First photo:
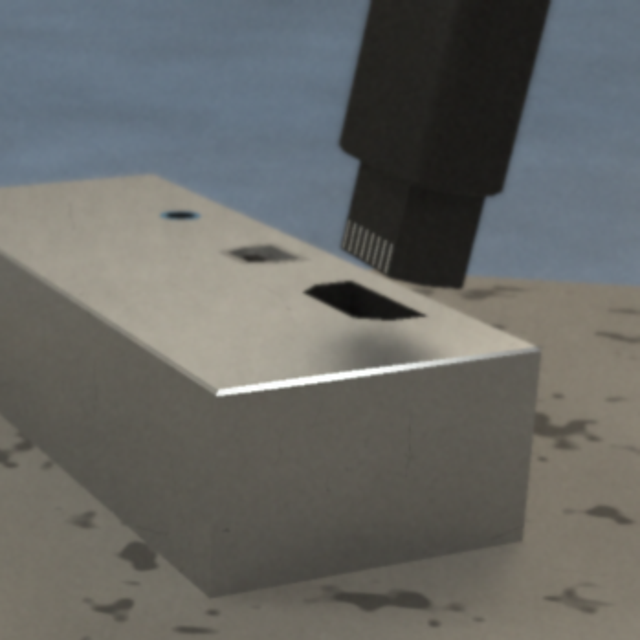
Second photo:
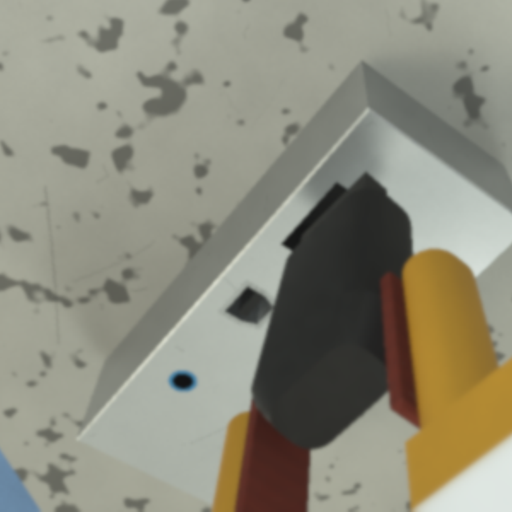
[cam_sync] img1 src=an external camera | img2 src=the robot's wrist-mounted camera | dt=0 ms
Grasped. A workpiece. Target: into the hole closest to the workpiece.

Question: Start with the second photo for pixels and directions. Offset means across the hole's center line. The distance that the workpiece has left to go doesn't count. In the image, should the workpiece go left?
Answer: Yes
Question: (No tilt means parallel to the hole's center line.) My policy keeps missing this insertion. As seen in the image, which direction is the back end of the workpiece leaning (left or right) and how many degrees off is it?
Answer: Left, 5 degrees
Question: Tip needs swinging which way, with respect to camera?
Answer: Toward the camera.
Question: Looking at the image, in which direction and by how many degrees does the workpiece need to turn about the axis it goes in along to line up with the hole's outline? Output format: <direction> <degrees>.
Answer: counterclockwise 3
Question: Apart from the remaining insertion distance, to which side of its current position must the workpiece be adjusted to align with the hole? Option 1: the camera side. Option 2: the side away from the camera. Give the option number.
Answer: 2
